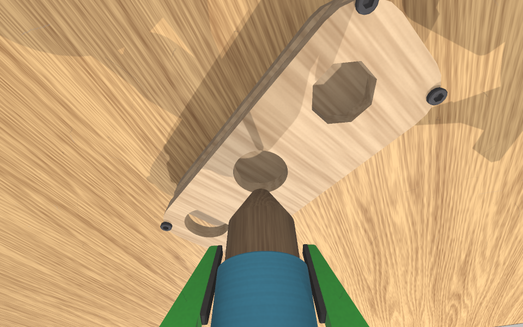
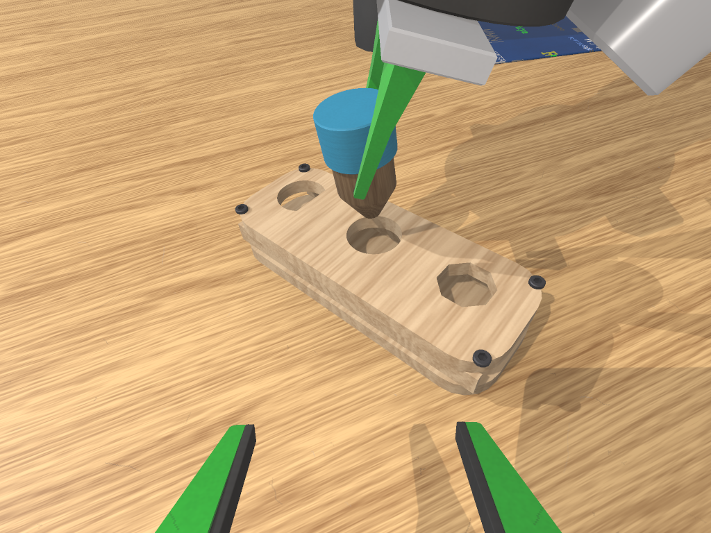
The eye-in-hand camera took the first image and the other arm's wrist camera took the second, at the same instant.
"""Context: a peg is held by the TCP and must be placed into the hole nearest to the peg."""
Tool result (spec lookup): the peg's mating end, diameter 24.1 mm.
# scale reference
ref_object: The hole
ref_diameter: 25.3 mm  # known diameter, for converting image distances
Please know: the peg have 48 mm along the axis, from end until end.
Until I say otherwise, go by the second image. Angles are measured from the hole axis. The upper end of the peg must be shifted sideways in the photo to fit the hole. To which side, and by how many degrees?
Right, 7°
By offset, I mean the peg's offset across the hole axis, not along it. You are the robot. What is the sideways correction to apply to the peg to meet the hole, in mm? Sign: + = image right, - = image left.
+1 mm
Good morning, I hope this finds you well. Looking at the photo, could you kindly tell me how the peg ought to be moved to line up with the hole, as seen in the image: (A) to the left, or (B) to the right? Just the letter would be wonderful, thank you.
B
